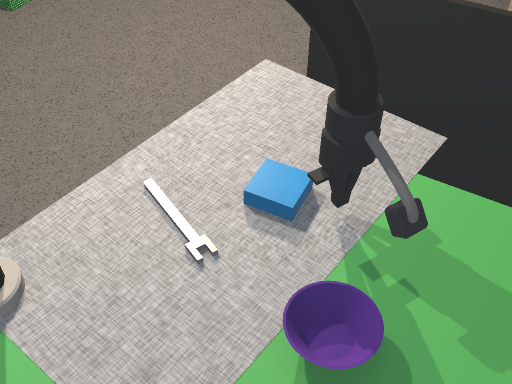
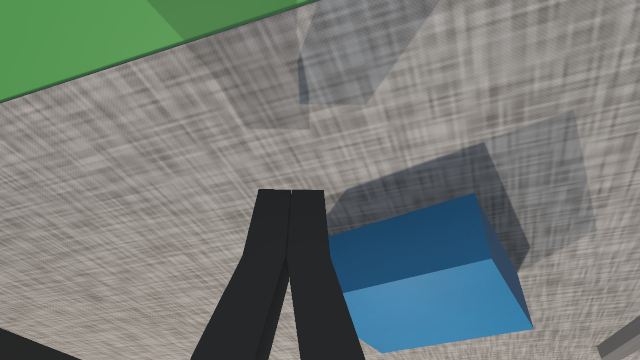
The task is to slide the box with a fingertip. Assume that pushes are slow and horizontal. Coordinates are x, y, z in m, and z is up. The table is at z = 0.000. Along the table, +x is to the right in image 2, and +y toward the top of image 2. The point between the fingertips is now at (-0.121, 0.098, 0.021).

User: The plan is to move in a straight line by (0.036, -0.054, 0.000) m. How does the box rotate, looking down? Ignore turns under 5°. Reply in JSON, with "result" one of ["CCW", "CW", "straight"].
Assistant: {"result": "straight"}

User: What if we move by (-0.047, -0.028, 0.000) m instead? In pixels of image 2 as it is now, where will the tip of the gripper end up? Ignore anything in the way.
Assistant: (170, 245)

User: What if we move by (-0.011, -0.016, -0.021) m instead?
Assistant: (268, 183)

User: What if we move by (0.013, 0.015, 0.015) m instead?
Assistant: (333, 216)

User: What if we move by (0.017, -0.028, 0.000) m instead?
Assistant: (340, 249)

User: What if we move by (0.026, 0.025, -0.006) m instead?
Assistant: (379, 139)

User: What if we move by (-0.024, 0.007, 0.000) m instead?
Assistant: (212, 190)
